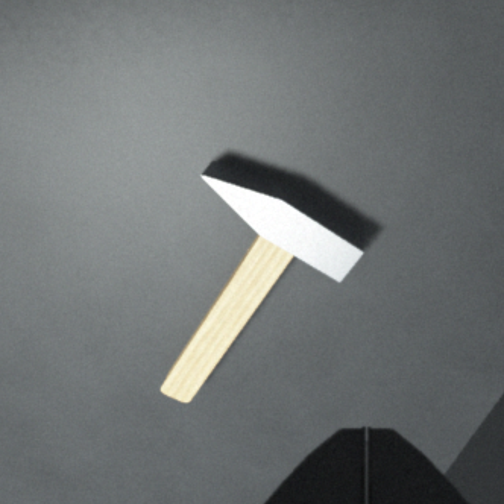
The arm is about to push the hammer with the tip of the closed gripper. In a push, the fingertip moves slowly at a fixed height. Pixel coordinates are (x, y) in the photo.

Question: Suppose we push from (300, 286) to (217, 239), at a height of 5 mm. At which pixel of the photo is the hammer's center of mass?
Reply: (289, 234)

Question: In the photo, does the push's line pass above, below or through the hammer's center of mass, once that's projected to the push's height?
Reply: Below it

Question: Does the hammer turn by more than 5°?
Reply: Yes
